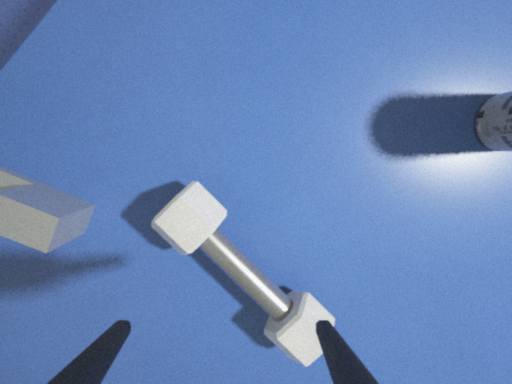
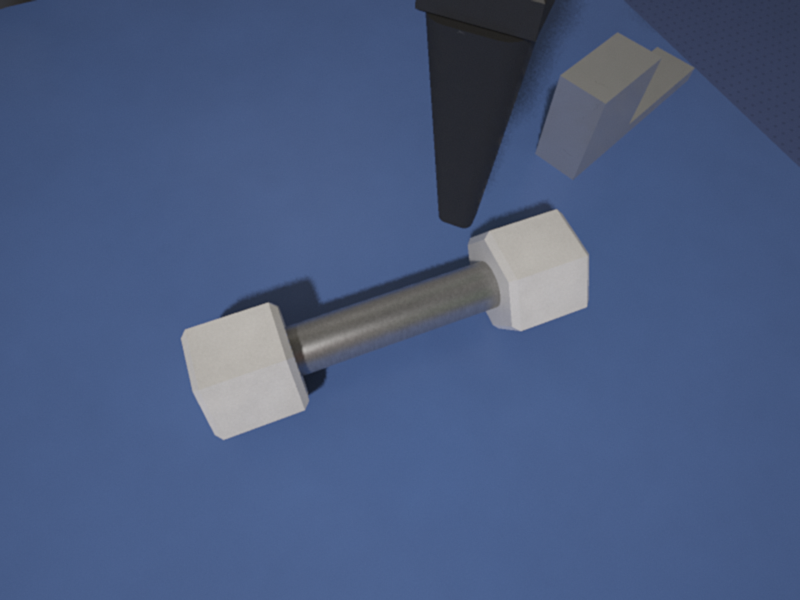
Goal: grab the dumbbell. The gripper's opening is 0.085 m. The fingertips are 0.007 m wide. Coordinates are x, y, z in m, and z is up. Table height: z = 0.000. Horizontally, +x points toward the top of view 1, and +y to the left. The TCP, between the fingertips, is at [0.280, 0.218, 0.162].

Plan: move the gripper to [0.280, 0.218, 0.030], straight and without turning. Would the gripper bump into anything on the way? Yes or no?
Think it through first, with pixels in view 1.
Path of the gripper's tip: [223, 326] to [234, 242]
Height above the table: 0.162 m to 0.030 m
After 0.113 m, a finger hits the dumbbell at [180, 246].
Answer: Yes
